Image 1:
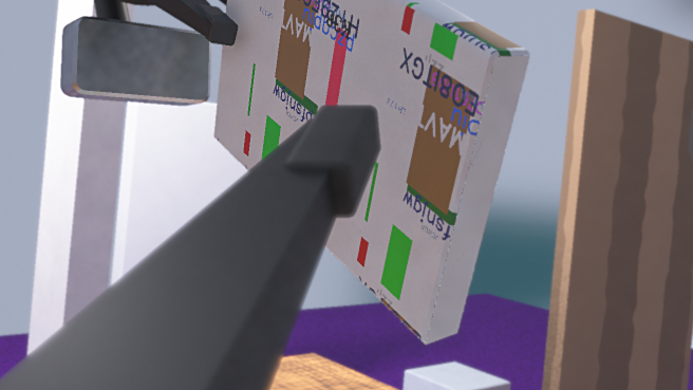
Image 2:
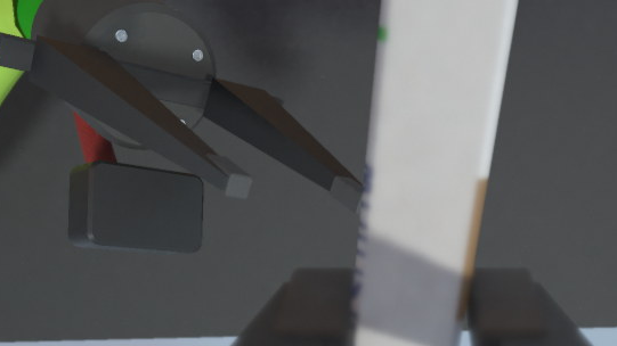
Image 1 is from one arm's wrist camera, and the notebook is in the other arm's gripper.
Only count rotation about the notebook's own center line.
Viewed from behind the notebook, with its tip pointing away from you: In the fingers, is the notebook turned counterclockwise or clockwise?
clockwise
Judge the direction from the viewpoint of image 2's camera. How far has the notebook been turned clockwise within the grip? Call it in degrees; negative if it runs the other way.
+7
